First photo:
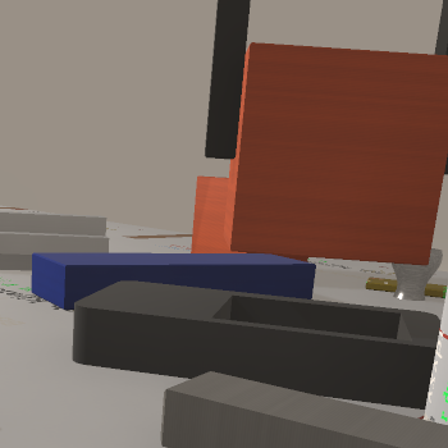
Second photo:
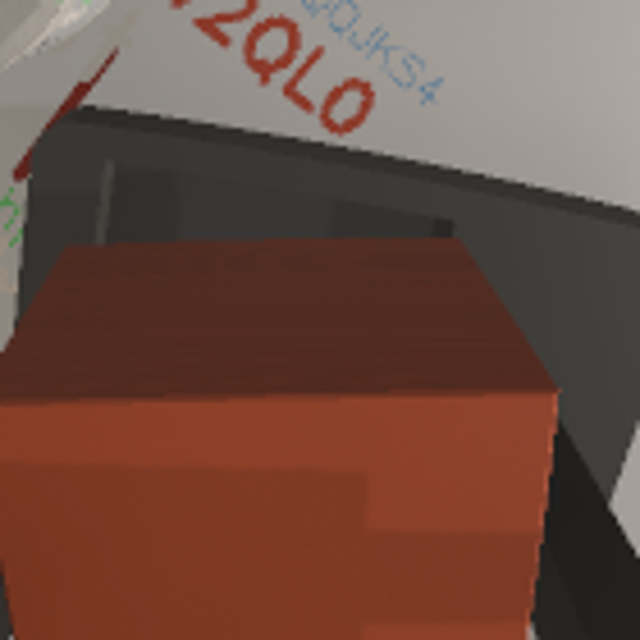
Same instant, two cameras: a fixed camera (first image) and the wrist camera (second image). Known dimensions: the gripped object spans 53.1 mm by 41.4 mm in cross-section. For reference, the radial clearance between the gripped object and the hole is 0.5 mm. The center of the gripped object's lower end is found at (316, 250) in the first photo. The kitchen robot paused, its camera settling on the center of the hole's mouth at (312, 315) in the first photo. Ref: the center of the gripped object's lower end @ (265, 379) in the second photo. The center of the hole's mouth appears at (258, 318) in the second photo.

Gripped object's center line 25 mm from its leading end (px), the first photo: (327, 161)
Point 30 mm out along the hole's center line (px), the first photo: (325, 213)
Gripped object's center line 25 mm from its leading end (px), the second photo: (267, 462)
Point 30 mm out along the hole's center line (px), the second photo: (258, 396)
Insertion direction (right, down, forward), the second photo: [-0.02, -0.46, 0.89]
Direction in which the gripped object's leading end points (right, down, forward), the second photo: [-0.02, -0.46, 0.89]
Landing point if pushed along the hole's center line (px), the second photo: (264, 332)
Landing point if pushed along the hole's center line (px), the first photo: (307, 313)

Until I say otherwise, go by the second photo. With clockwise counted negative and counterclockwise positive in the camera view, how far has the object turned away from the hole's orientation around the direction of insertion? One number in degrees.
+11.2°

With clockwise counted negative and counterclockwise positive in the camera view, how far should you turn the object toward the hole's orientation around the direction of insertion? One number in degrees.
-11.2°

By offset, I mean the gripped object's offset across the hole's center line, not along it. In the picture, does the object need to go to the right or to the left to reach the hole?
It needs to go to the left.

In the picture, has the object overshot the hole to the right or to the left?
It has overshot to the right.

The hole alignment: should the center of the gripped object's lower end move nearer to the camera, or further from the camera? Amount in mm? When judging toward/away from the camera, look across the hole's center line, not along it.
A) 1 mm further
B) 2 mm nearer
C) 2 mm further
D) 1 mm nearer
B

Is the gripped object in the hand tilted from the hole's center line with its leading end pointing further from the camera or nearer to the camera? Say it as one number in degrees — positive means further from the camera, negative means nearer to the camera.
0.0
